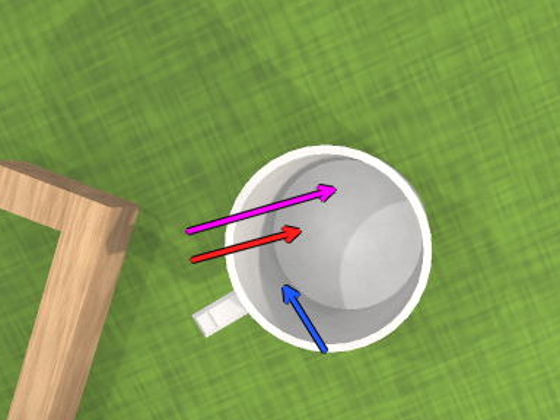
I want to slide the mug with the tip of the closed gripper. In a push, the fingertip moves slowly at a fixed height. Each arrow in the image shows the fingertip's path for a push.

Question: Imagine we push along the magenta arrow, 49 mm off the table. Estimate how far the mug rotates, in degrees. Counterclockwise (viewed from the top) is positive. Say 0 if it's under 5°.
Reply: -37
